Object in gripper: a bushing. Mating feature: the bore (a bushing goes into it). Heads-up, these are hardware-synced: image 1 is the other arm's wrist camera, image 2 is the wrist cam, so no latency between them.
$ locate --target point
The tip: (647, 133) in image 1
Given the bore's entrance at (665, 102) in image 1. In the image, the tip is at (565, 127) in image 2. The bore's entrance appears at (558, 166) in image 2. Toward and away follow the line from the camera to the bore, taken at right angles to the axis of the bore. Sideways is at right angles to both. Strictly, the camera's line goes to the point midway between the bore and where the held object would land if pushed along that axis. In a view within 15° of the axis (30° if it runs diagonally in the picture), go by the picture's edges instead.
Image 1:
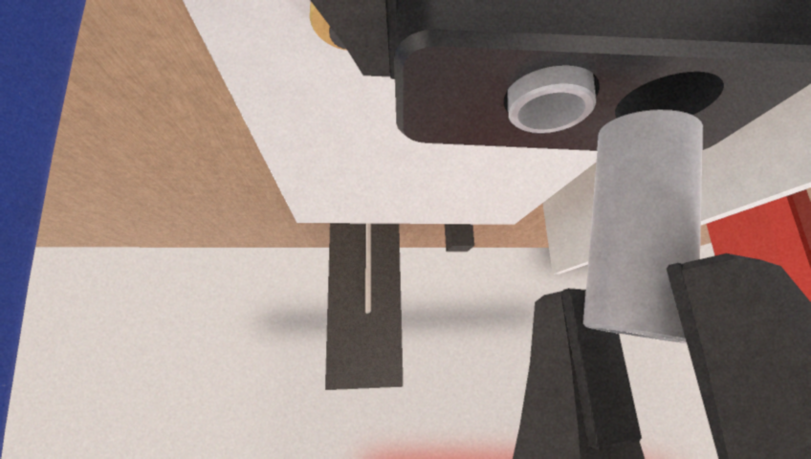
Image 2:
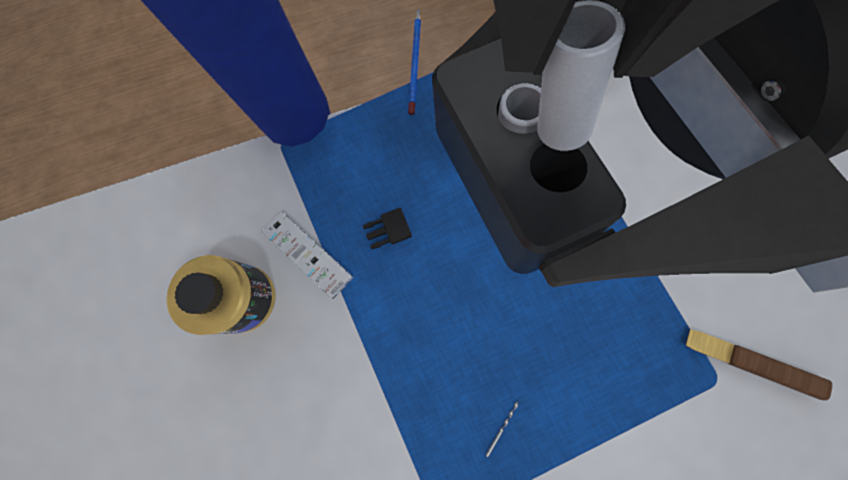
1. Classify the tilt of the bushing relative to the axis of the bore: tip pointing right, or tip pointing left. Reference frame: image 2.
Right
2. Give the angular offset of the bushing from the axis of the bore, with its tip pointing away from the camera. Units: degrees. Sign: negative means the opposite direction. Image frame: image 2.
0
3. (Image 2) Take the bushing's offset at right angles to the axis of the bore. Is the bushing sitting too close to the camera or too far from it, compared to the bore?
Too far
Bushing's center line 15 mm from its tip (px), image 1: (641, 237)
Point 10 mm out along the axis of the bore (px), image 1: (676, 161)
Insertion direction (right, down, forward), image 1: [0.05, -0.96, 0.29]
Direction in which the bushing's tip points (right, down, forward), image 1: [0.18, -0.96, 0.20]
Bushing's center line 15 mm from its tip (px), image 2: (574, 80)
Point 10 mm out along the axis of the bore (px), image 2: (569, 145)
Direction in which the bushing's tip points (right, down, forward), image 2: [0.20, 0.35, 0.92]
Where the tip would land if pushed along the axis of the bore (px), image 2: (557, 143)
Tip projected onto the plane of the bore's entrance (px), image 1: (640, 89)
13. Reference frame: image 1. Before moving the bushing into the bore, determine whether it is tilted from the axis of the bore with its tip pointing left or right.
Right
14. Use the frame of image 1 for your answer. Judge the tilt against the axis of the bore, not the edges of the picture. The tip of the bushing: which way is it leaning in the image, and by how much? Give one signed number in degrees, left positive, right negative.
-9°
